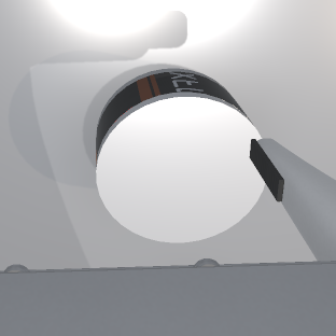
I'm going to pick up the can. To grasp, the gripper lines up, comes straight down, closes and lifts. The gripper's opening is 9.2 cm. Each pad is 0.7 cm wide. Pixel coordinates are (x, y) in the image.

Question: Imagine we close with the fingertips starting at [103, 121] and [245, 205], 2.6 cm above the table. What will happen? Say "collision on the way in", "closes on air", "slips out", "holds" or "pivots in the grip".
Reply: holds
